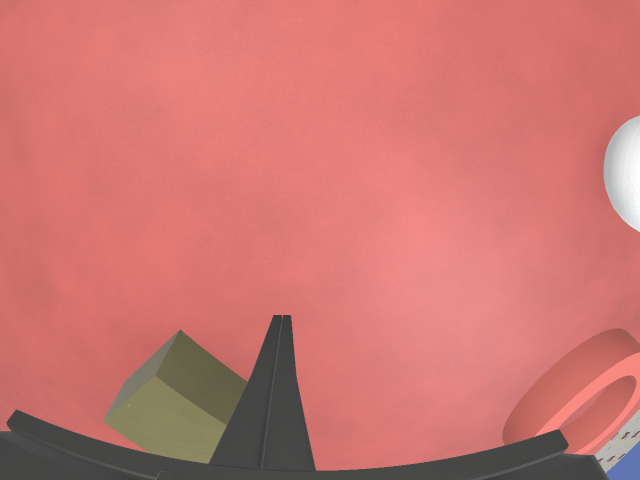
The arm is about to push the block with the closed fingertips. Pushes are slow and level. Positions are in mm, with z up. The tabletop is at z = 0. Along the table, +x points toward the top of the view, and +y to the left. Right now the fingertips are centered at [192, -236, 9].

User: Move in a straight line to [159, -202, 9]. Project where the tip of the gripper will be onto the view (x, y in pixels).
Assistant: [207, 392]

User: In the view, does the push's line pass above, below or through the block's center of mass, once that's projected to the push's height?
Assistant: Through it

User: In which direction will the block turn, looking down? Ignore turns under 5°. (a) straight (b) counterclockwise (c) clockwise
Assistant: a
